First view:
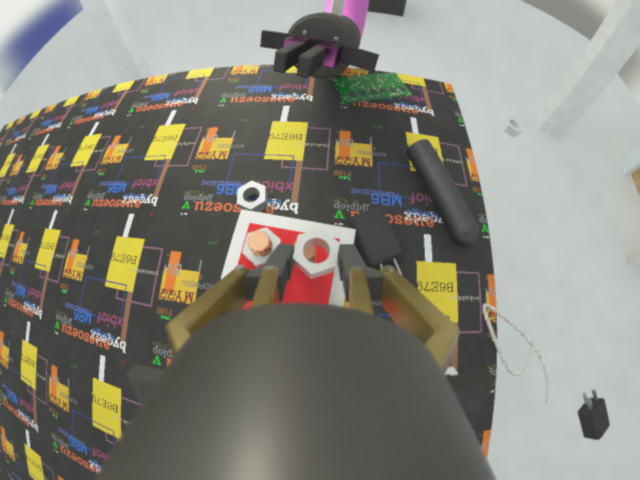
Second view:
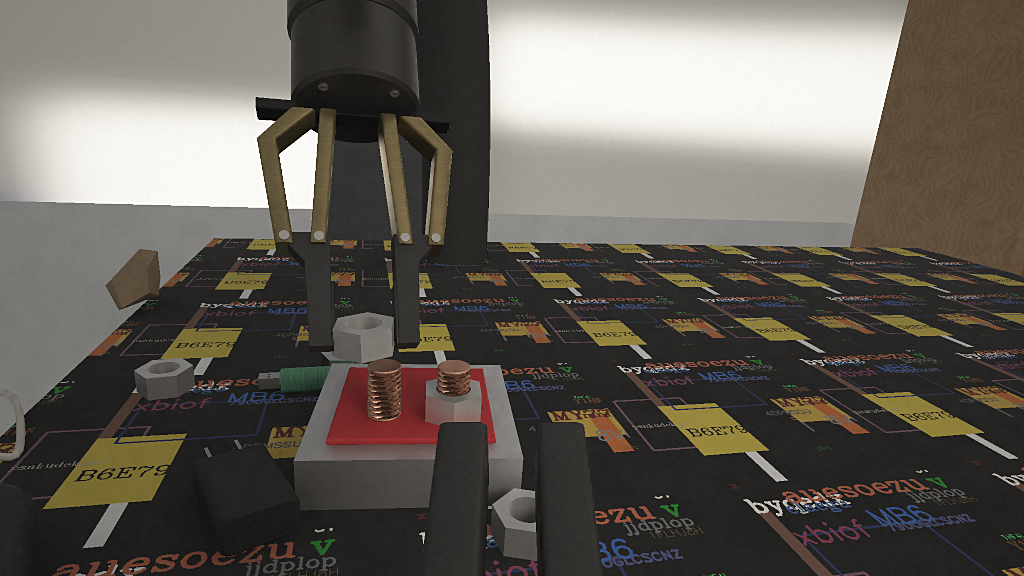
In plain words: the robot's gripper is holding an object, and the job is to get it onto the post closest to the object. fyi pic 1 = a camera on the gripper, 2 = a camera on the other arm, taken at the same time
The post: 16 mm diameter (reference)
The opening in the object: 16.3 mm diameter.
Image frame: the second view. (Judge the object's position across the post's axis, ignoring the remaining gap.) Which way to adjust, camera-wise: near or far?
Near.
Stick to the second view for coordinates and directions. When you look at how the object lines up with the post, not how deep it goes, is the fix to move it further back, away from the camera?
No
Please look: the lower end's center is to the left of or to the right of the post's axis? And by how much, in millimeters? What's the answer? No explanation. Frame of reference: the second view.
Left, 8.5 mm
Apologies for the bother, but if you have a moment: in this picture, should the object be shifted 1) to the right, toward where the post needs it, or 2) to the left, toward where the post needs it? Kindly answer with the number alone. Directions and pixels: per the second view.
1
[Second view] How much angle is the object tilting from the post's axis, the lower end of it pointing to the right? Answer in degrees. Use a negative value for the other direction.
+2
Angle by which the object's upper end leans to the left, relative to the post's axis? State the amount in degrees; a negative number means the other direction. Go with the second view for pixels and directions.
+2
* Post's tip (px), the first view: [303, 248]
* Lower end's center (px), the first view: [315, 257]
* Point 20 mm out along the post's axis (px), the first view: [302, 238]
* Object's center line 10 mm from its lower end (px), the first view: [316, 252]
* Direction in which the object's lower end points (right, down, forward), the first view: [-0.05, 0.35, 0.94]
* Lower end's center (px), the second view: [365, 350]
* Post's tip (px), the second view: [384, 365]
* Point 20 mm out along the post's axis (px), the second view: [384, 324]
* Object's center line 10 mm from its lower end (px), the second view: [364, 330]
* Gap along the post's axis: 4.9 mm
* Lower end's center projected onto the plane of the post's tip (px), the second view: [365, 360]
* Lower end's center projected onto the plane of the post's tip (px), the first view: [315, 259]
